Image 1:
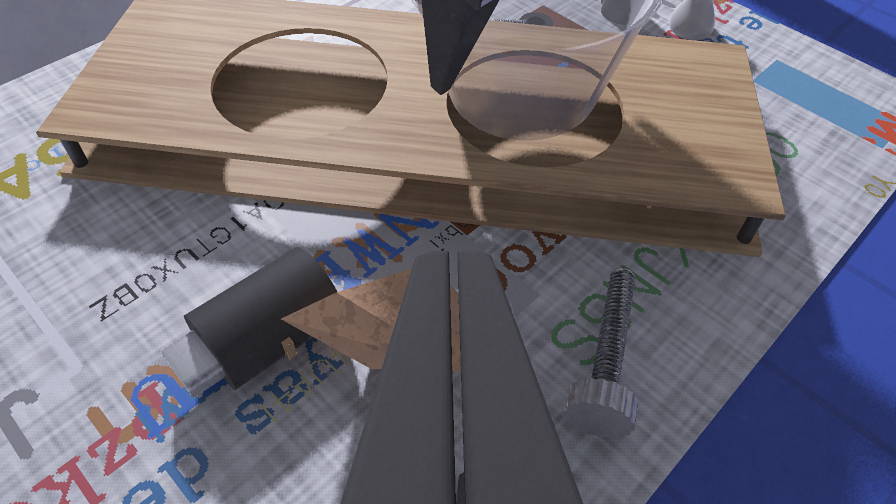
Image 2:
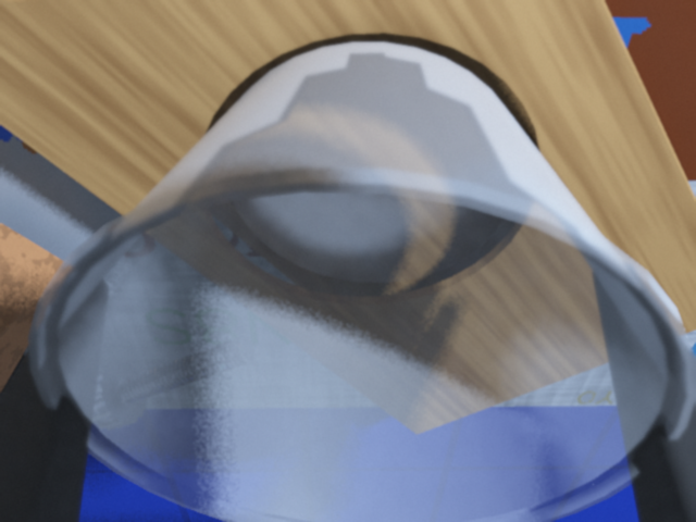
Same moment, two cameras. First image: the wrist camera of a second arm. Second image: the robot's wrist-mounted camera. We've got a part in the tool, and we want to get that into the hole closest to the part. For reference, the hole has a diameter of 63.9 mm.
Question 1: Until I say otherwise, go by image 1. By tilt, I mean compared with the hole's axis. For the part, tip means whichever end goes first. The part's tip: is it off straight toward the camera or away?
Away, by 4°.

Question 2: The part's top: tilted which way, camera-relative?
Toward the camera.

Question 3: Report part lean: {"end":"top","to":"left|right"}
{"end":"top","to":"left"}

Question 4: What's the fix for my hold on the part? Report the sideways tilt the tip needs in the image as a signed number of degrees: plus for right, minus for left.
-2°

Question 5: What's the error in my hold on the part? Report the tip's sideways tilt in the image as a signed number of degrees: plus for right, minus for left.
2°

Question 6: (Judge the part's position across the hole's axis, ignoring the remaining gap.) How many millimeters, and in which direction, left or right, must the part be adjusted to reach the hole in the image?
5.3 mm, right

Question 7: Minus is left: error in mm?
-5.3 mm

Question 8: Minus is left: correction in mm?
5.3 mm

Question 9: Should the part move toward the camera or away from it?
toward

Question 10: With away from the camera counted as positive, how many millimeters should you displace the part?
-3.5 mm
